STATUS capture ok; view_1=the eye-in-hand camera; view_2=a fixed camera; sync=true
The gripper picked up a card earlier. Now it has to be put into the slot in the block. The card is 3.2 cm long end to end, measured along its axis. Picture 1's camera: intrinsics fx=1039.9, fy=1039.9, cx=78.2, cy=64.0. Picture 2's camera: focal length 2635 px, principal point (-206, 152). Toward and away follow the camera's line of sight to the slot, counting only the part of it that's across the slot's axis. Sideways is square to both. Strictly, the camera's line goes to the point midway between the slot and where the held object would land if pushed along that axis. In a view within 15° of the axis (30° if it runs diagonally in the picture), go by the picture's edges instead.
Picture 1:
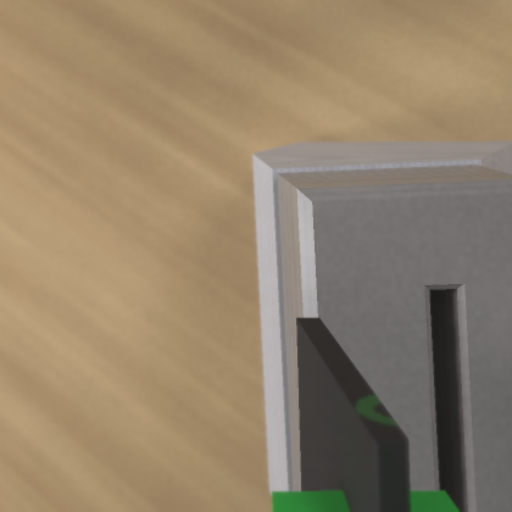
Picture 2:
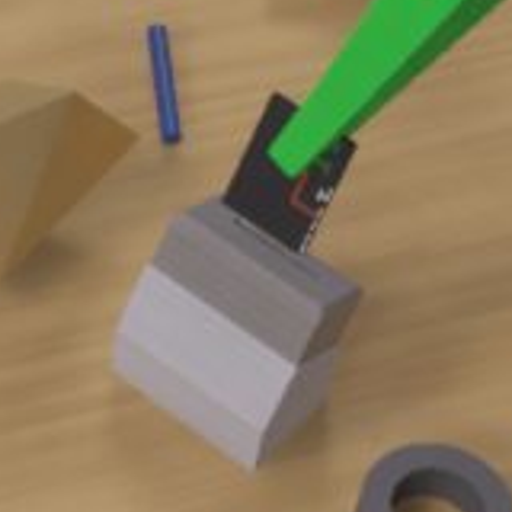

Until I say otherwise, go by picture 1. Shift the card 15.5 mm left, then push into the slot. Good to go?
No. That move goes the wrong way. Shift the card 15.5 mm right. Then slide it straight in.
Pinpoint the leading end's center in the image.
(311, 448)
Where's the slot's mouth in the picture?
(451, 413)
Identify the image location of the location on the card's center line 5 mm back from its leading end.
(320, 469)
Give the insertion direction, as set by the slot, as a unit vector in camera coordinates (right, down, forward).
[0.06, 0.00, 1.00]
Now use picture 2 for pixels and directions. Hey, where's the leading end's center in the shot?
(261, 228)
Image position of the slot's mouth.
(277, 247)
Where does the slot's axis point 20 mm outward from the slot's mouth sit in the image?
(310, 181)
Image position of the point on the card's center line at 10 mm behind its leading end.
(278, 194)
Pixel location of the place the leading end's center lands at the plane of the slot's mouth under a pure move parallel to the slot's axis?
(245, 261)
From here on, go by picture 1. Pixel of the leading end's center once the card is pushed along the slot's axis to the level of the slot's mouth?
(295, 412)
